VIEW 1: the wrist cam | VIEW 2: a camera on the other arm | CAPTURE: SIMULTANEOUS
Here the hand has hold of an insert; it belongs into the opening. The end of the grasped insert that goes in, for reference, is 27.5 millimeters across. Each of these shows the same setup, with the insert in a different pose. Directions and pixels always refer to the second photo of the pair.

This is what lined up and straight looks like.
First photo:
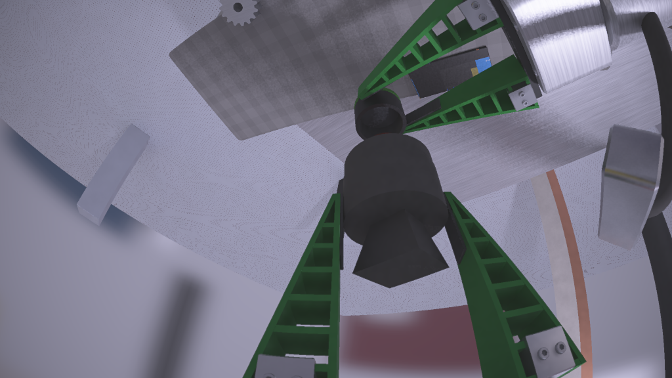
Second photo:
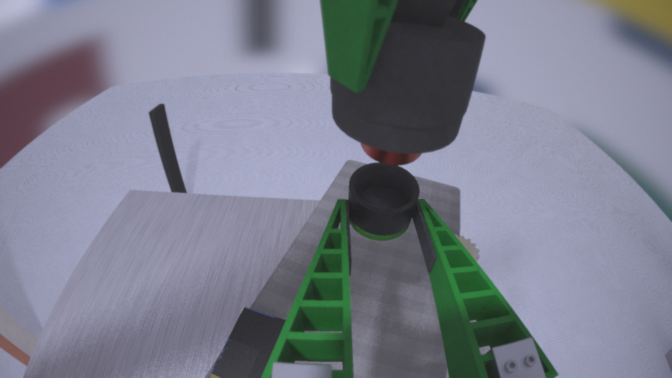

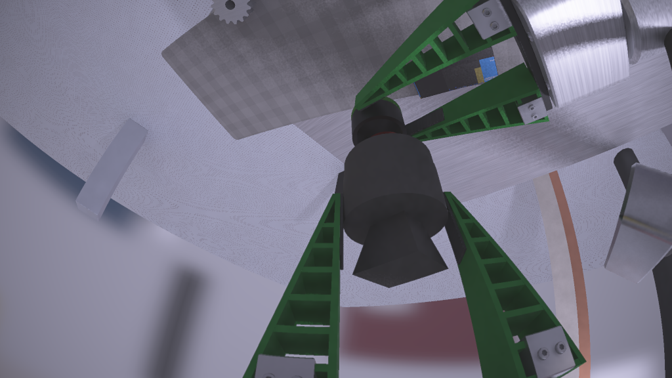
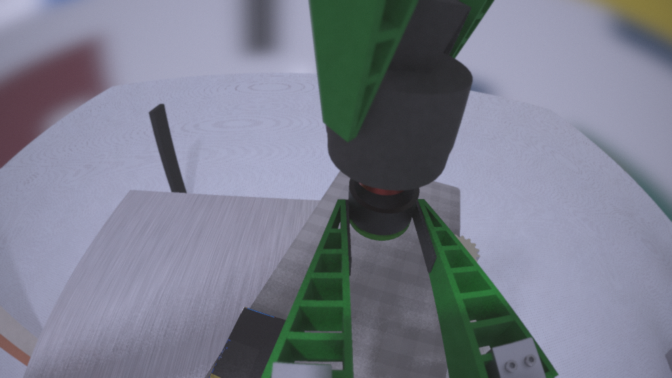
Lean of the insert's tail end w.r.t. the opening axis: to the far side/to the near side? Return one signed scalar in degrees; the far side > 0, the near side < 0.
0
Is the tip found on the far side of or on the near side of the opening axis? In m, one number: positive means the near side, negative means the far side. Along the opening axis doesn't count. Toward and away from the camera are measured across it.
+0.0023
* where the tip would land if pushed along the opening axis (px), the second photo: (381, 188)
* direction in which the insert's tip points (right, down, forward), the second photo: [0.00, 0.69, 0.73]

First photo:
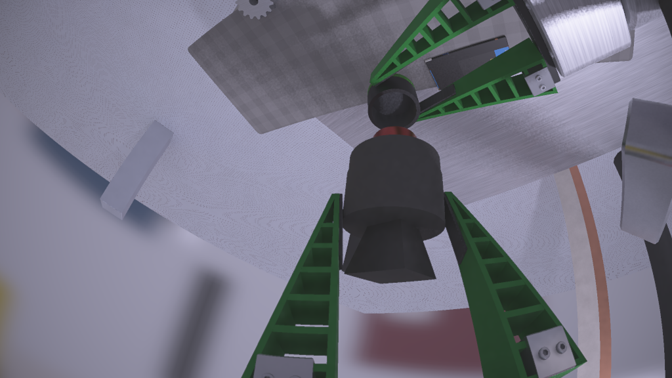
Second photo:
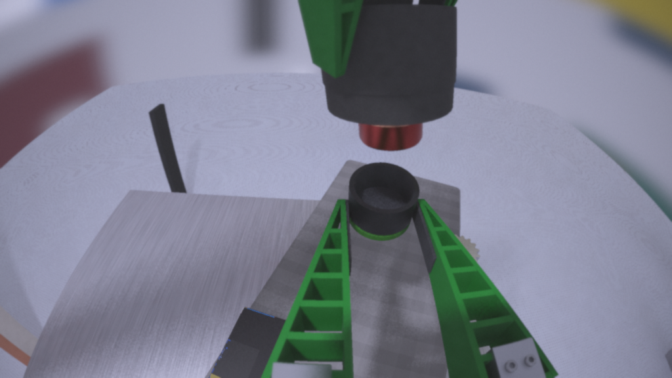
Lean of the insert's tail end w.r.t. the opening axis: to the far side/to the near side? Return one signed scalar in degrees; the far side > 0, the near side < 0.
+9
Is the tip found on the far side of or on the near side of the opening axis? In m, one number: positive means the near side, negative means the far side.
-0.0024
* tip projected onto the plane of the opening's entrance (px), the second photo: (383, 182)
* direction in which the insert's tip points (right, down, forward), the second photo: [0.11, 0.81, 0.58]

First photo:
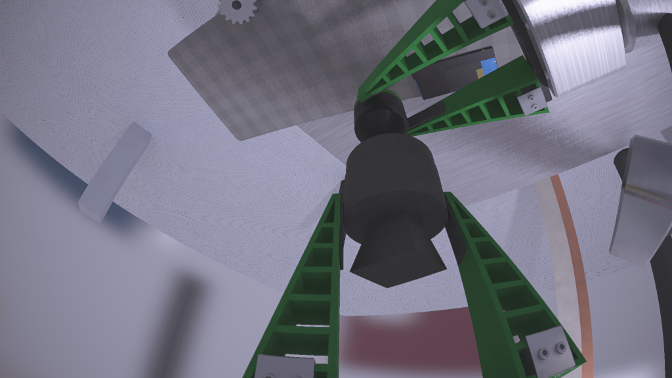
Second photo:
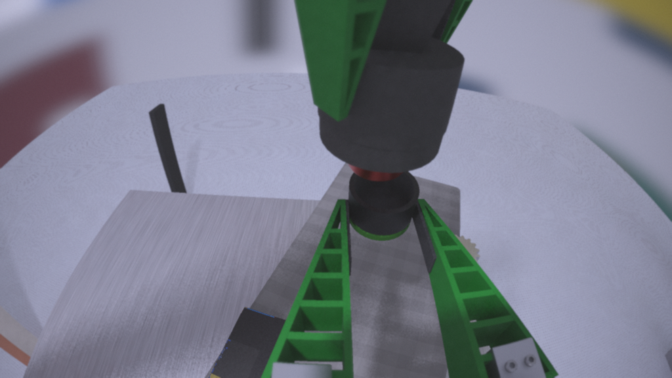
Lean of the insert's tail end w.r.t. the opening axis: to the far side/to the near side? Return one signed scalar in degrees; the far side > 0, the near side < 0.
+1
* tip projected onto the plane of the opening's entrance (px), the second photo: (373, 184)
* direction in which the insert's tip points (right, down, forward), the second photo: [-0.01, 0.70, 0.71]

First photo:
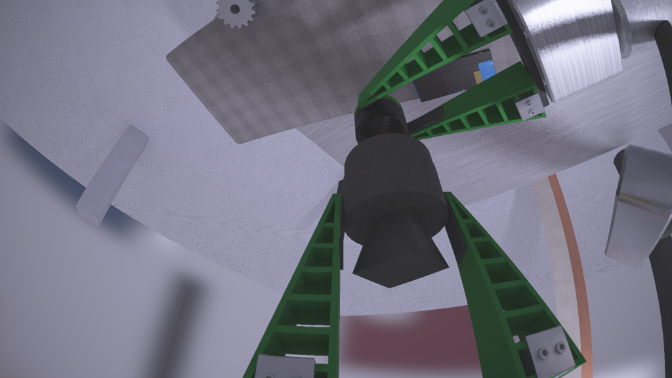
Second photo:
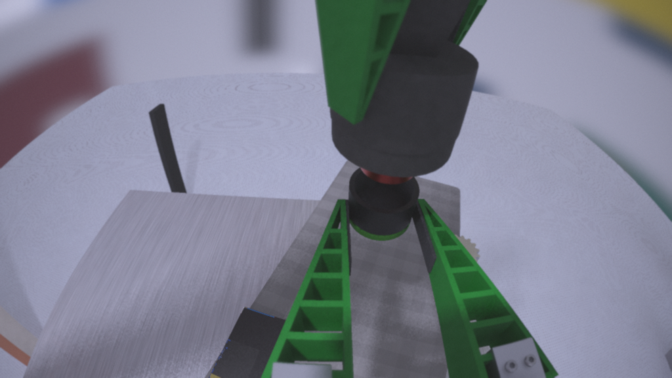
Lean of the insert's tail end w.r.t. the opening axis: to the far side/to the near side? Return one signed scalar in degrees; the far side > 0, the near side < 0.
0
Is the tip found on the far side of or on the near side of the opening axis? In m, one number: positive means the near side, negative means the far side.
+0.0003
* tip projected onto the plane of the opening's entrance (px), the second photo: (384, 186)
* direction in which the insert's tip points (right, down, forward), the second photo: [0.00, 0.69, 0.73]
